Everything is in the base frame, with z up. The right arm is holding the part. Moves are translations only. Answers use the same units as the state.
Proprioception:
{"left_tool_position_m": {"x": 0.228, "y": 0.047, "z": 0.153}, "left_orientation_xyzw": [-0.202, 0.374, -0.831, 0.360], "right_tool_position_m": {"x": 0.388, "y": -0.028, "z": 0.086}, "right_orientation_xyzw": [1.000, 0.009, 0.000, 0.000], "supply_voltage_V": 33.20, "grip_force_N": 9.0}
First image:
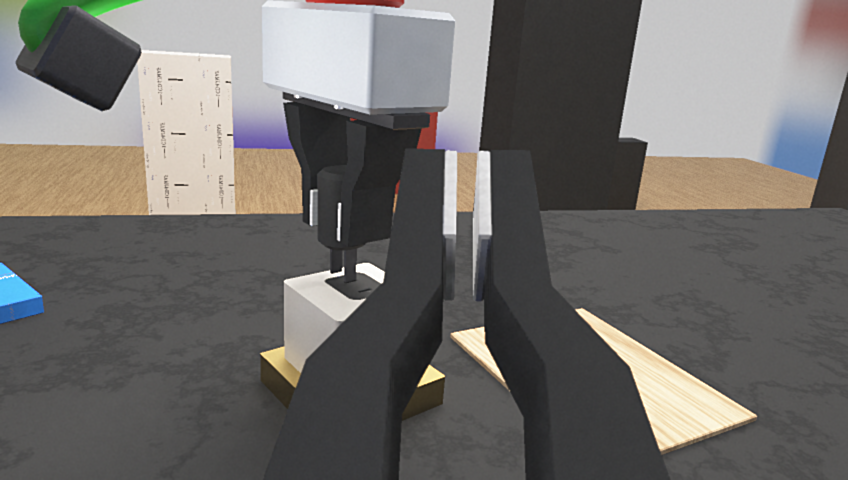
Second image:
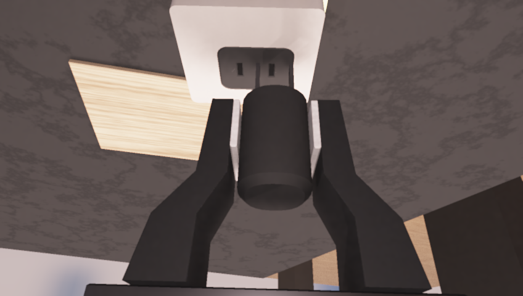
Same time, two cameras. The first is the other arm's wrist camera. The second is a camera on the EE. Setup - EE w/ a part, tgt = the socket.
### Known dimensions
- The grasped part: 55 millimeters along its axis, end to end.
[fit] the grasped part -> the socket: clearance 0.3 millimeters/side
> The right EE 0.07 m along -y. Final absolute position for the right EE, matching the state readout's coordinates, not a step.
{"x": 0.388, "y": -0.098, "z": 0.086}
